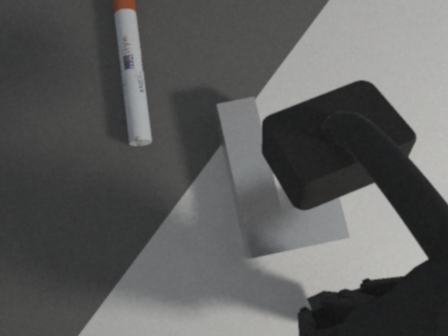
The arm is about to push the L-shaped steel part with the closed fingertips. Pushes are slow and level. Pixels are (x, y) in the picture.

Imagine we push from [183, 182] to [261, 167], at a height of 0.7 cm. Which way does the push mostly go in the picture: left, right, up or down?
right

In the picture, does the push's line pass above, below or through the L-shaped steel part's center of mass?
Above it

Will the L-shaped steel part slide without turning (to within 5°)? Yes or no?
No
